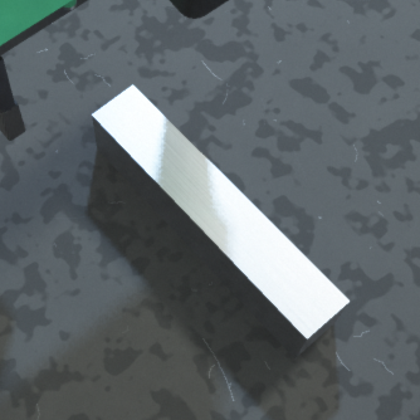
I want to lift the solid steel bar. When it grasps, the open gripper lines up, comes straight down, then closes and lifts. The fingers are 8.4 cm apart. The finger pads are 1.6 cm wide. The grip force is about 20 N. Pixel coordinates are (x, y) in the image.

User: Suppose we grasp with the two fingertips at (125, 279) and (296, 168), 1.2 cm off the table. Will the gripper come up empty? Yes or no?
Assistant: No
